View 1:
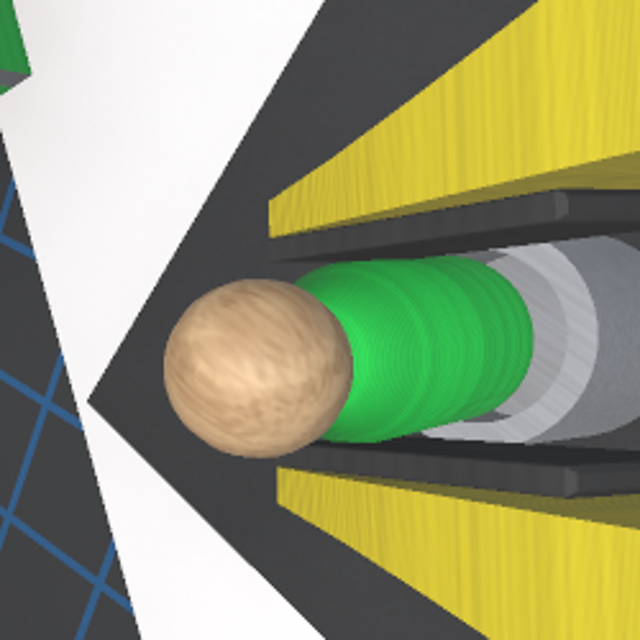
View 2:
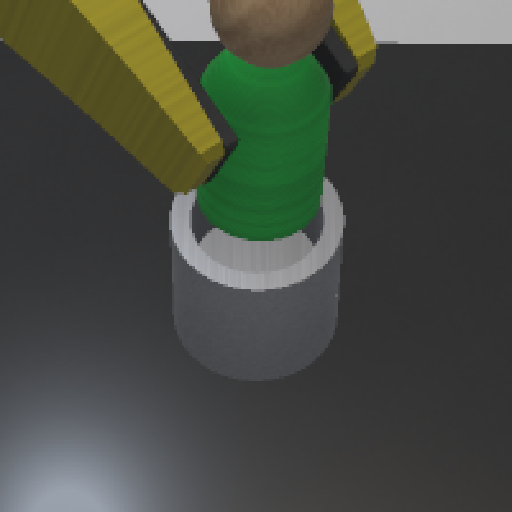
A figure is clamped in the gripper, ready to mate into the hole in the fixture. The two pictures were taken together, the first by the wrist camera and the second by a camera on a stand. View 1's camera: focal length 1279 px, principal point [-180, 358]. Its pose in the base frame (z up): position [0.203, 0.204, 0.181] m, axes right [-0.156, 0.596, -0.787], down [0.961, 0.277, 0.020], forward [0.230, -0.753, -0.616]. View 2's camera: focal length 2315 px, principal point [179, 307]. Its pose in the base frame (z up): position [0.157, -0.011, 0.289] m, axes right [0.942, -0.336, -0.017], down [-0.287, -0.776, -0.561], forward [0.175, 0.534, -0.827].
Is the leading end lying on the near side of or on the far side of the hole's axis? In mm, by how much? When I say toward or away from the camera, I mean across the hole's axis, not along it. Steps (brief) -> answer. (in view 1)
View 1: leading end at [448, 338], hole at [474, 336]
View 2: leading end at [258, 194], hole at [256, 218]
Let g be the gap along the axis, d the offset away from view 1's camera, and s the offset downward in view 1
s ≈ 0.1 mm
In view 1 it looks 2.2 mm out along the axis: 0.42 g + 0.91 d = 2.2
In view 2 it looks 2.9 mm out along the axis: 0.59 g - 0.63 d + 0.5 s = 2.9
Solving: g = 5.0 mm, d = 0.1 mm
Answer: 0.1 mm to the far side

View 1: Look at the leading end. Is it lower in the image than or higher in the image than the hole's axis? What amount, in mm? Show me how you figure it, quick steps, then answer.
Leading end at [448, 338], hole at [474, 336]
Gap along the axis ≈ 5.0 mm
Pushed straight in, it lands at [473, 337]
Its miss has a component of 1.1 px toward the bottom of the picture
Scale that way ≈ 10.42 px/mm
Offset = 1.1 / 10.42 = 0.1 mm
Answer: 0.1 mm lower

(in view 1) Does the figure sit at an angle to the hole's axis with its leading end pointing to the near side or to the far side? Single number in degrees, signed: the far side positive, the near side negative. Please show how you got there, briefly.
If it were straight, the figure would be seen about 26° from end-on
It's seen about 24° from end-on
Its tail end leans 26 - 24 = 2° to the near side, so its leading end points to the far side
Answer: 2
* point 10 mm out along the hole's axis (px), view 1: [422, 337]
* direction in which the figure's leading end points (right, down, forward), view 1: [0.77, -0.08, 0.64]
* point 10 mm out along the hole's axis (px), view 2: [257, 169]
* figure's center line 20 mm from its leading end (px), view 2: [266, 83]
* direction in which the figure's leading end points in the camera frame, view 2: [-0.02, 0.61, 0.79]
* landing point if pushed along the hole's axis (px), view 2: [258, 218]
